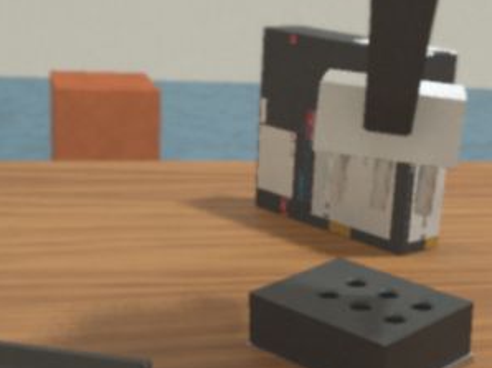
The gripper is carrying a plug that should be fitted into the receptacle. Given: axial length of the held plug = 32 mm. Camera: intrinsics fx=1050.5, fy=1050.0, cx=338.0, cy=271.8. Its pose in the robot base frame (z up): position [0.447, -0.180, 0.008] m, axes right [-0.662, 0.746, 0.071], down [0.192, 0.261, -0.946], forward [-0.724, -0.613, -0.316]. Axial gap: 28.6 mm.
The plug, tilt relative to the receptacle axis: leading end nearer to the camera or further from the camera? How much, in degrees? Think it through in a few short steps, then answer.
Leading end at (379, 202)
10 mm back along its center line: (383, 166)
If it were straight, that would be at (380, 166)
The difference has a component of 0.7 px further from the camera
At about 1.04 px/mm, that's 0.7 / 1.04 = 0.7 mm
Its back end leans asin(0.7 / 10) = 4° that way, so its leading end points nearer to the camera
So: Nearer, 4°
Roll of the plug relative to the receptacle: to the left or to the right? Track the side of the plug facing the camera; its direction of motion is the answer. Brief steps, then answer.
Across its leading end, its midline runs from (329, 195) to (428, 209)
Matched to the receptacle, that would run from (341, 190) to (418, 215)
So it's rolled about 37° to the right
So: Right
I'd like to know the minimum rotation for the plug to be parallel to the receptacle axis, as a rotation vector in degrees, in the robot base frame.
[2, 7, 0]
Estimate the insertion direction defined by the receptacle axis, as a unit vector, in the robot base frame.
[-0.08, 0.00, -1.00]
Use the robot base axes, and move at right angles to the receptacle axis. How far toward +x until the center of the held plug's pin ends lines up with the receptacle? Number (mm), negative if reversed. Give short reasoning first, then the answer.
Move to the right ≈ -0.3 mm, along [-0.63, 0.78, 0.05]
Move further from the camera ≈ -0.3 mm, along [-0.77, -0.63, 0.06]
x: -0.3 × -0.63 + -0.3 × -0.77 = 0.4 mm
So: 0.4
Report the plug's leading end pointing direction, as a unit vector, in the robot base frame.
[0.04, -0.03, -1.00]
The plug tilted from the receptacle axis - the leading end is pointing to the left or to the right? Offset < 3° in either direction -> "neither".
Left
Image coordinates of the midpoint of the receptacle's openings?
(374, 299)
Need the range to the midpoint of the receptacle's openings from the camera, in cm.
29.6 cm
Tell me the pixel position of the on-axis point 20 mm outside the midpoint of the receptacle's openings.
(377, 232)
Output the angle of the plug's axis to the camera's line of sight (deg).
76°
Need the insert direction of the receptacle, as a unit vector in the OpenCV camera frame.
[-0.02, 0.93, 0.37]
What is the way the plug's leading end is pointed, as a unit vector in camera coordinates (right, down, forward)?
[-0.12, 0.94, 0.31]
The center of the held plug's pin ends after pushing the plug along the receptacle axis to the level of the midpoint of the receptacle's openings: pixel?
(375, 299)
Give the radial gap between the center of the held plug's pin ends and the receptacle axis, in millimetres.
0.4 mm
